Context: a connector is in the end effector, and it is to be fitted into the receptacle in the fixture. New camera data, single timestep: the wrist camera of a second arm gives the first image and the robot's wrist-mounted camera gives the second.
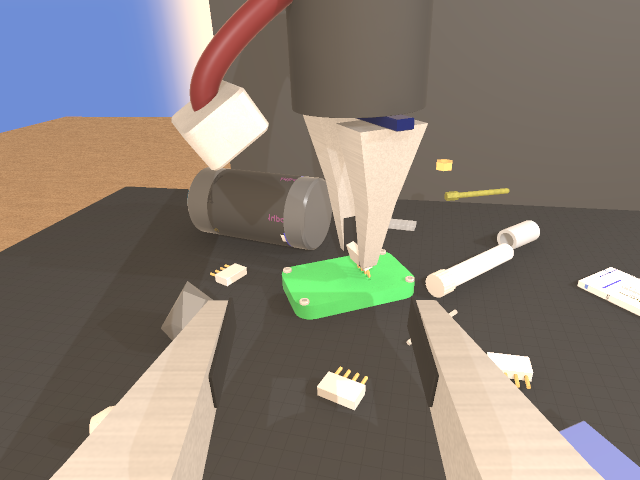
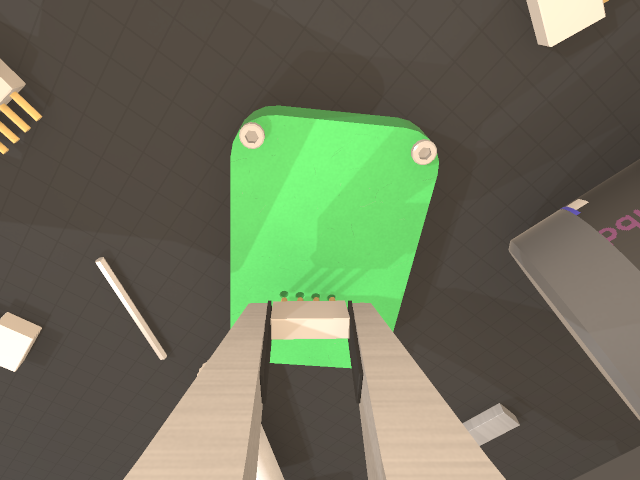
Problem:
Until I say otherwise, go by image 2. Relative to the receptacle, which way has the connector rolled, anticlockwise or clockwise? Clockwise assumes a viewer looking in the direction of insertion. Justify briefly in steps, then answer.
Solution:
Across its leading end, its midline runs from [281, 300] to [334, 299]
Matched to the receptacle, that would run from [281, 297] to [334, 302]
So it's rolled about 6° anticlockwise
So: anticlockwise

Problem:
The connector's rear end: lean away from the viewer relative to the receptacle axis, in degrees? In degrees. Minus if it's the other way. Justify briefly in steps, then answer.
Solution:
If it were straight, the connector would be seen about 39° from end-on
It's seen about 22° from end-on
Its rear end leans 39 - 22 = 17° toward the viewer, so its leading end points away from the viewer
So: -17

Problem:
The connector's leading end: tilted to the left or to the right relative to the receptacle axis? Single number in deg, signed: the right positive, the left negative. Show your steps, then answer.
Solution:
Leading end at [308, 300]
20 mm back along its center line: [310, 328]
If it were straight, that would be at [309, 345]
The difference has a component of 1.5 px to the right
At about 3.65 px/mm, that's 1.5 / 3.65 = 0.4 mm
Its rear end leans asin(0.4 / 20) = 1° that way, so its leading end points to the left
So: -1
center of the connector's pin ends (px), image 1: [364, 271]
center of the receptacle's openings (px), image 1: [364, 274]
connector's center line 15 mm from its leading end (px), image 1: [358, 255]
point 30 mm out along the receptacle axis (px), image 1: [364, 236]
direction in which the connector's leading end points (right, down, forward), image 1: [0.30, 0.80, 0.51]
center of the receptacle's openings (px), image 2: [308, 296]
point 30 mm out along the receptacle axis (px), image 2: [309, 367]
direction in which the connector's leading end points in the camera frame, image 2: [-0.02, -0.27, 0.96]
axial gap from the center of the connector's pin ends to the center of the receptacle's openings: 1.9 mm
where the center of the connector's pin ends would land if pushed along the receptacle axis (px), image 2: [308, 296]
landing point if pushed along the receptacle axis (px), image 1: [364, 274]

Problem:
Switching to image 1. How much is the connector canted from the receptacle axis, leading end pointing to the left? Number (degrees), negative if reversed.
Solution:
-15

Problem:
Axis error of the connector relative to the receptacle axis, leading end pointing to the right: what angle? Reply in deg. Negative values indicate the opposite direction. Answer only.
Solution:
15
